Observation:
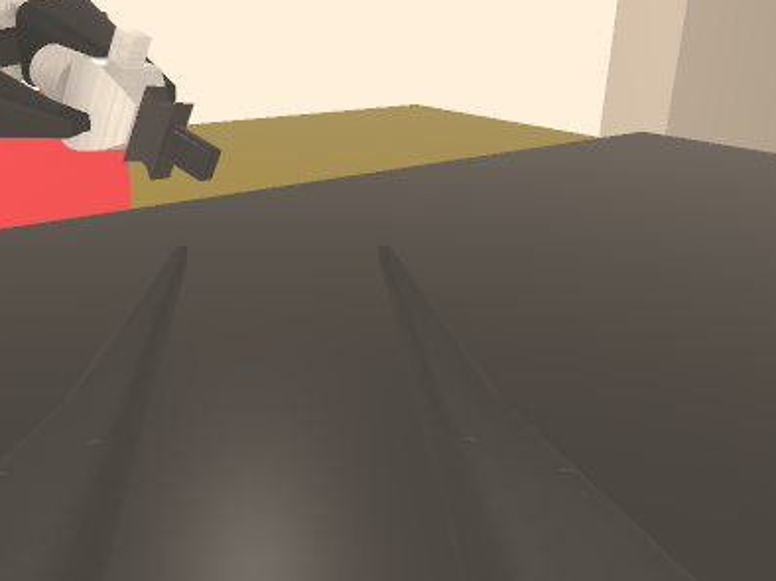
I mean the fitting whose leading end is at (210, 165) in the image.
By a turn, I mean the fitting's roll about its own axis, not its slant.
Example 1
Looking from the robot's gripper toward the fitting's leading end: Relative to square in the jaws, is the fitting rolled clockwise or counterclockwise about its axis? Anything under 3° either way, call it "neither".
counterclockwise
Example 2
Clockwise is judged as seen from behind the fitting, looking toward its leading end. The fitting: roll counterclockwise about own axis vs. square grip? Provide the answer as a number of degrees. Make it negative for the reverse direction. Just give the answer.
+16
